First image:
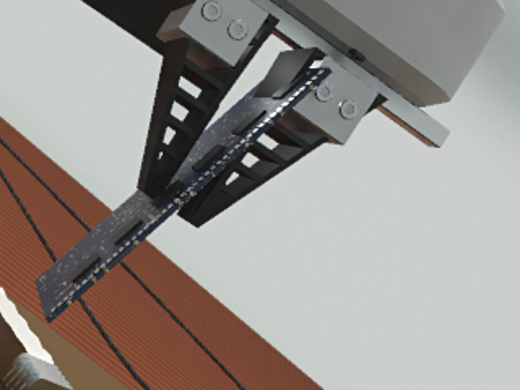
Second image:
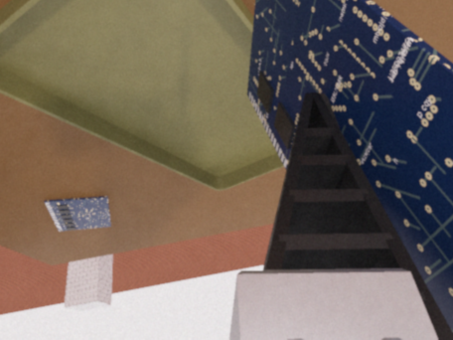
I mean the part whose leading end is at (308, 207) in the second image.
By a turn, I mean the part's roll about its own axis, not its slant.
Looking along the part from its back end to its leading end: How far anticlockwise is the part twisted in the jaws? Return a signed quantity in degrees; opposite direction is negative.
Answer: 15
